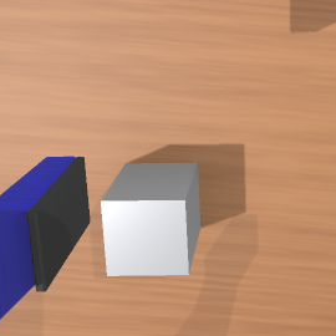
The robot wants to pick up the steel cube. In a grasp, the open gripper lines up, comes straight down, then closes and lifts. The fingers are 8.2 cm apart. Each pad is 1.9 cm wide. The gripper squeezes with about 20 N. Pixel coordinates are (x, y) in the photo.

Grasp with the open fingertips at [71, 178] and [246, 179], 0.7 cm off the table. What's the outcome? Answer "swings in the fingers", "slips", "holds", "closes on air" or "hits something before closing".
holds
